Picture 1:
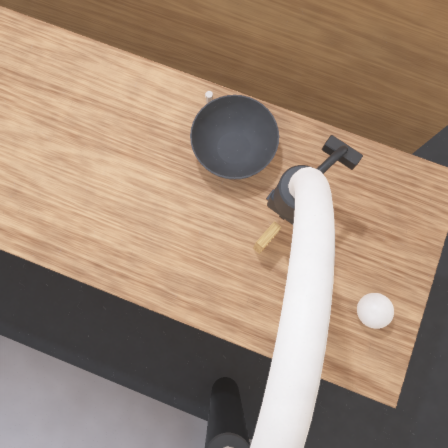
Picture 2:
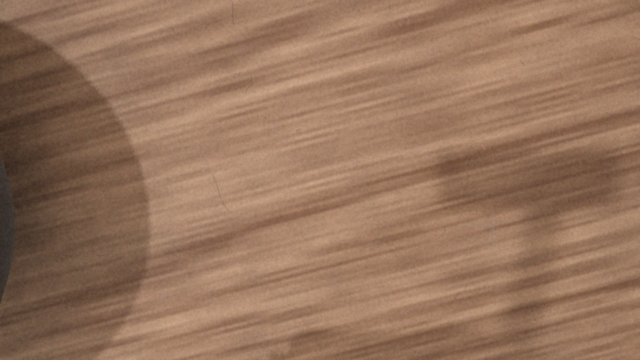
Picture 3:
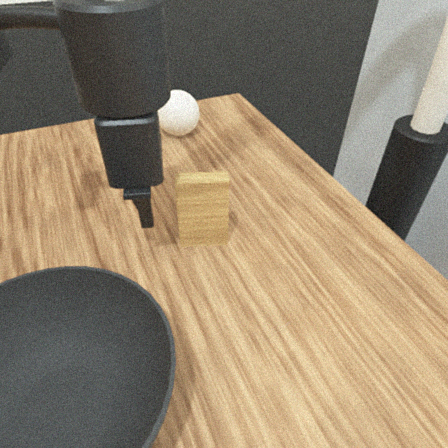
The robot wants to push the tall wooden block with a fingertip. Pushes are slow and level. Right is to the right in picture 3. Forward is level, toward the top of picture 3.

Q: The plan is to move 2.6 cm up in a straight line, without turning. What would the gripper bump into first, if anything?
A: Nothing
